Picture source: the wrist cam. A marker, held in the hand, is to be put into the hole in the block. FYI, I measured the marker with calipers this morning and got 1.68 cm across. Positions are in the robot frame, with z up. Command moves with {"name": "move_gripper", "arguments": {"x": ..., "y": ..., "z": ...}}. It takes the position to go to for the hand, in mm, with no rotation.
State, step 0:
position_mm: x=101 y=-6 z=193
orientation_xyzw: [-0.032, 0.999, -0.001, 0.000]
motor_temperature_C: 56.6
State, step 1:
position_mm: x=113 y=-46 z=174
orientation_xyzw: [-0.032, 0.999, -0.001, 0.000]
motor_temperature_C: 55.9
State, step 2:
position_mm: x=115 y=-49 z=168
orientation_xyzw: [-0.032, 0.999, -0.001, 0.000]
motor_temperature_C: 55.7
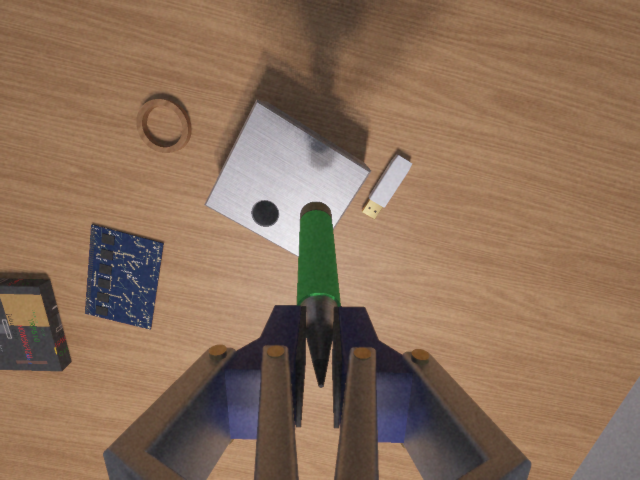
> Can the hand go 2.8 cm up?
{"name": "move_gripper", "arguments": {"x": 115, "y": -49, "z": 196}}
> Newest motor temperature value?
55.7 C
